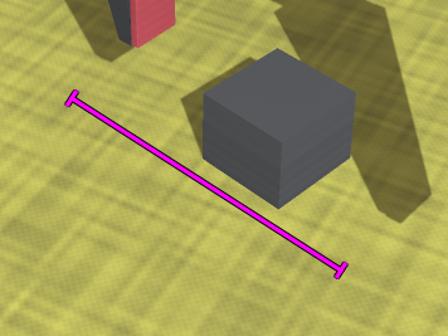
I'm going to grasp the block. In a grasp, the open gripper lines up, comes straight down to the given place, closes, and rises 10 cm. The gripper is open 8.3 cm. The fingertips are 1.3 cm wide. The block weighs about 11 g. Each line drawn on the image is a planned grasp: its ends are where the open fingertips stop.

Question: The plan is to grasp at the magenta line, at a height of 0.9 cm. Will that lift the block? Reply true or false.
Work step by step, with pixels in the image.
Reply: Open fingertips: (71, 98) and (340, 270)
Way in: clear.
Between the pads: nothing. They close 0.6 cm to the side of it.
Answer: false
